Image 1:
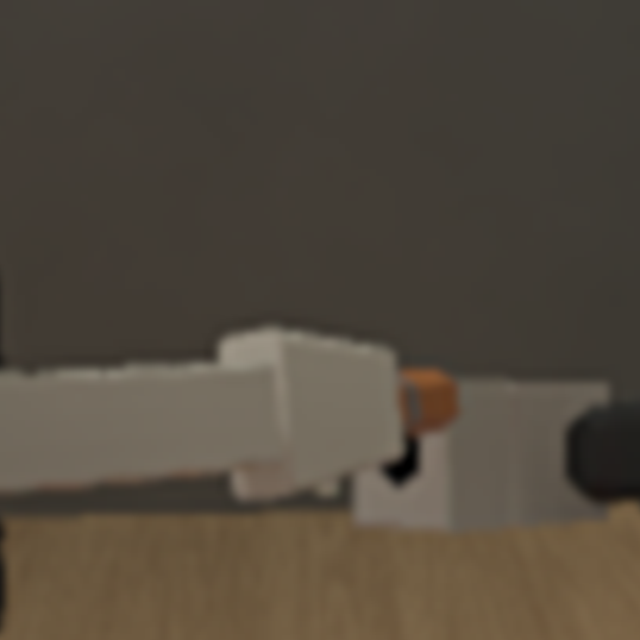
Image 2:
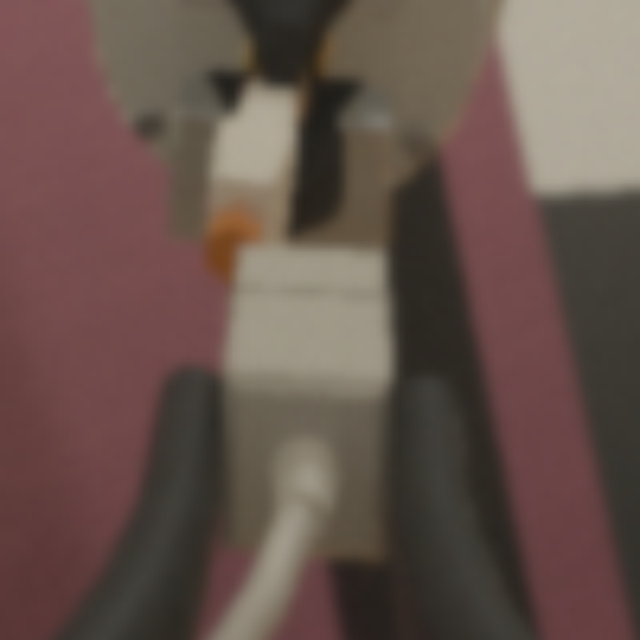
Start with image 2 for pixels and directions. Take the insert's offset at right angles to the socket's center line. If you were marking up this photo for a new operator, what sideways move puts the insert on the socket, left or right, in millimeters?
Right, 7.7 mm

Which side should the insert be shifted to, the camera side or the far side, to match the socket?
The far side, 4.4 mm.

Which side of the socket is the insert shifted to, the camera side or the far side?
The camera side, 4.4 mm.

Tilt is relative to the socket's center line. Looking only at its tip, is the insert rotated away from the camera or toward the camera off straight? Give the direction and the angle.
Toward the camera, 4°

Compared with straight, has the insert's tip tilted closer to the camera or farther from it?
Closer to the camera.

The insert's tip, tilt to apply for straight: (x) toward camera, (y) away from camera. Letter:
y

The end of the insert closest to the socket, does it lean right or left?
It leans left.

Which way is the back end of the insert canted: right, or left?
It's canted right.

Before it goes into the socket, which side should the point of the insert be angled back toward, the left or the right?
It should be angled back toward the right.
